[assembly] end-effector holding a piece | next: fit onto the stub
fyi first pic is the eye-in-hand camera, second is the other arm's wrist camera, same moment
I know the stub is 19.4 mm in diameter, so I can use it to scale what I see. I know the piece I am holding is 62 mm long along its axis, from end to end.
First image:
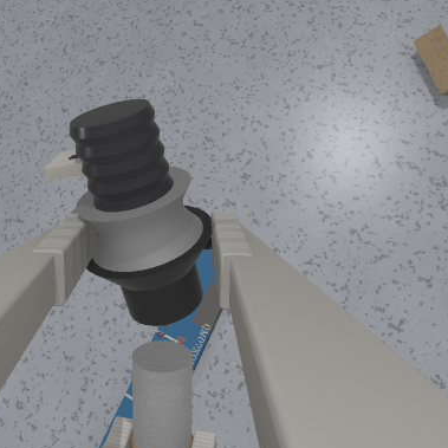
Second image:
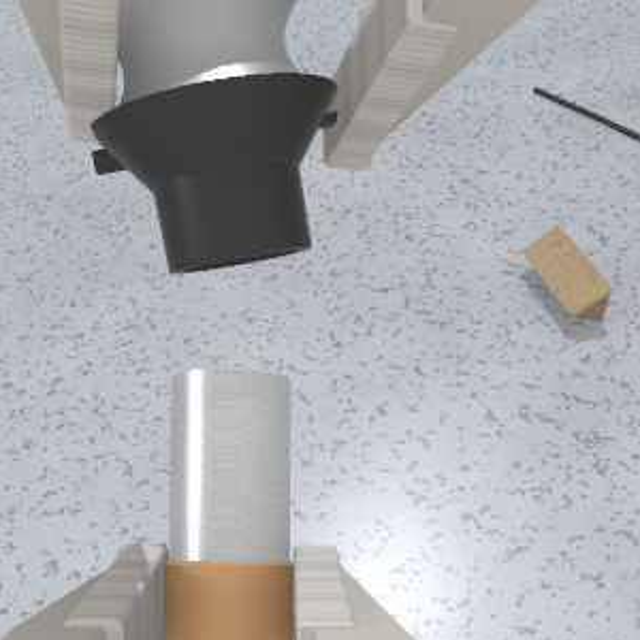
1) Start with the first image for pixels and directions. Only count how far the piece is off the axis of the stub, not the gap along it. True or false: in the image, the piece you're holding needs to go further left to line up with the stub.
True
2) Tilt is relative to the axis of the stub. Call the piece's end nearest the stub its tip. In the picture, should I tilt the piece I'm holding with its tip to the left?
Yes
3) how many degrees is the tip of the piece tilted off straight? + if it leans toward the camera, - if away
-13.2°
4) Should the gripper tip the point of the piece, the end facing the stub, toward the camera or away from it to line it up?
Toward the camera
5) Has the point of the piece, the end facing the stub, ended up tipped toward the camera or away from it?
Away from it
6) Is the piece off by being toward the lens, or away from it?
Toward the lens, 1.7 mm.
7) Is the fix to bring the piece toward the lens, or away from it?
Away from the lens, 1.7 mm.
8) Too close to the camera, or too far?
Too close.
